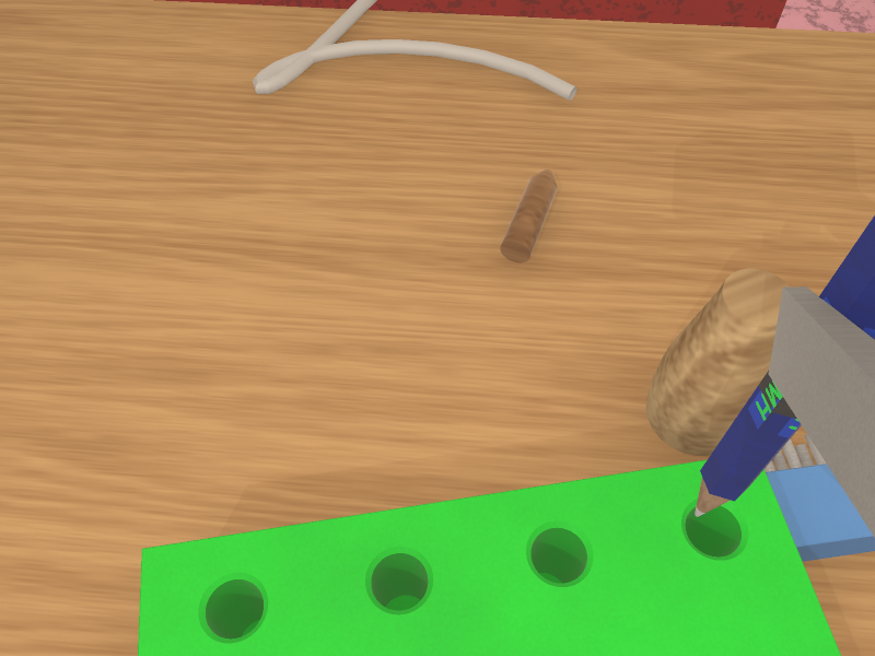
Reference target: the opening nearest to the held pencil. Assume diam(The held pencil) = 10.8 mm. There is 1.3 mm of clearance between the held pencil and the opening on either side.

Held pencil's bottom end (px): (697,514)
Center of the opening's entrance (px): (714,527)
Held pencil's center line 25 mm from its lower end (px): (727,474)
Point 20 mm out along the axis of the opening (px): (740,497)
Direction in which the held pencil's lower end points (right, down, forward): [0.01, 0.54, 0.84]
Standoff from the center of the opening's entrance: 3.7 mm
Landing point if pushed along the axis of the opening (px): (693,519)

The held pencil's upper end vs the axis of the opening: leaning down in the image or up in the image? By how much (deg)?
1° down

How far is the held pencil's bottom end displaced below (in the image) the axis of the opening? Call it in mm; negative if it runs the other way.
-2.0

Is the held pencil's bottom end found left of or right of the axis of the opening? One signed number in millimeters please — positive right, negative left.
-4.9
